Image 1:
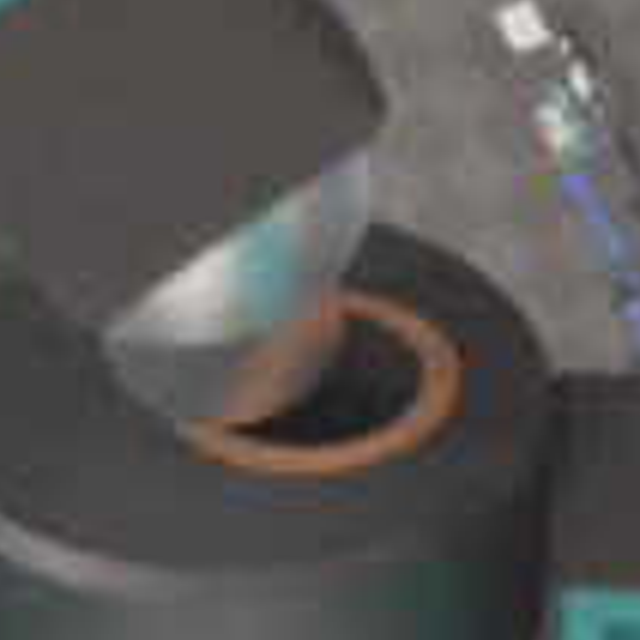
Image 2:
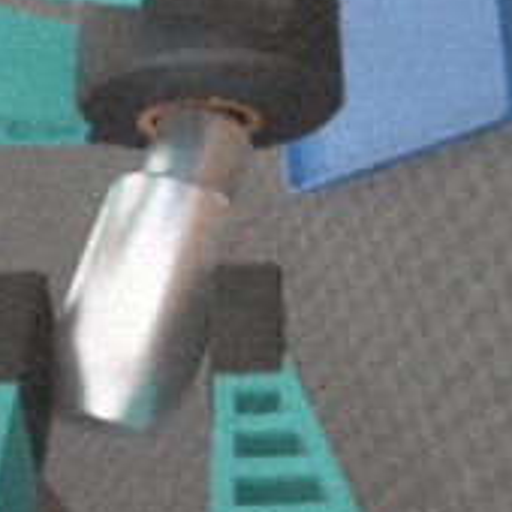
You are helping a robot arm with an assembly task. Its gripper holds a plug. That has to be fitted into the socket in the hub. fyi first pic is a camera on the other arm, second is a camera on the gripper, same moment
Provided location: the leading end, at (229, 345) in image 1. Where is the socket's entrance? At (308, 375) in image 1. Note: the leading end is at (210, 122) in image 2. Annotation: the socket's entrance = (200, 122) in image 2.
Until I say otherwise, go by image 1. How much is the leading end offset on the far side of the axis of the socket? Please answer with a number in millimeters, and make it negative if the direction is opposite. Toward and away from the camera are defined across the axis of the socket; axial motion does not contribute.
0.9
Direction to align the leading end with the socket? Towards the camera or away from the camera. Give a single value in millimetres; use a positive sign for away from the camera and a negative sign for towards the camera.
-0.9
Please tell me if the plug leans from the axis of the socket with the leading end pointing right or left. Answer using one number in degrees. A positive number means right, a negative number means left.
5
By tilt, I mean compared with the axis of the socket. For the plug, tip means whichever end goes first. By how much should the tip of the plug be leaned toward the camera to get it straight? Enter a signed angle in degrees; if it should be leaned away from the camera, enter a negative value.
19°
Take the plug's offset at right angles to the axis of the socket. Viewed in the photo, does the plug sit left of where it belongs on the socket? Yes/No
Yes
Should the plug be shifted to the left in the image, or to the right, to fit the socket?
It should be shifted to the right.
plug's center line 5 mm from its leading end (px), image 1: (219, 297)
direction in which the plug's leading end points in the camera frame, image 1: [-0.01, 0.64, 0.77]
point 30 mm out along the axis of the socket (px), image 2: (202, 330)
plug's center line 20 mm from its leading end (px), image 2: (163, 250)
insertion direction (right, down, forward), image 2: [-0.04, -0.93, 0.37]
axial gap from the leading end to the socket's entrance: 1.8 mm
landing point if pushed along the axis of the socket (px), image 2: (210, 110)
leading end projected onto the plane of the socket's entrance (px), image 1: (230, 369)
